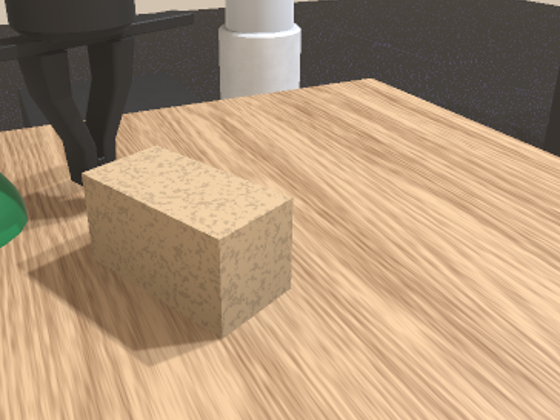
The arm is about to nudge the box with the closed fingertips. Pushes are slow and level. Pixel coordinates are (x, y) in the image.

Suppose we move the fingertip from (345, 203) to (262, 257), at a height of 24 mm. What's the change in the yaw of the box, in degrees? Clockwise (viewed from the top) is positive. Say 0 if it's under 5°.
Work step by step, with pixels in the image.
In the image, it goes mostly left.
The center of mass is at (185, 230). Projected to the push's height, it's at (185, 224).
The push's line passes below the center of mass.
Pushing left, below the center of mass, turns it clockwise.
Answer: 27
